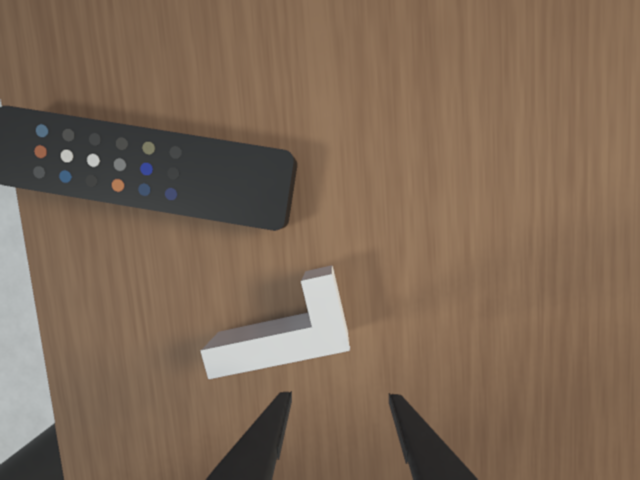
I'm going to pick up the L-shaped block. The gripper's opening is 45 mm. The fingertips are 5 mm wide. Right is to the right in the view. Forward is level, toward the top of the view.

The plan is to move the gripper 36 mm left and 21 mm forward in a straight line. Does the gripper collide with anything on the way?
No.
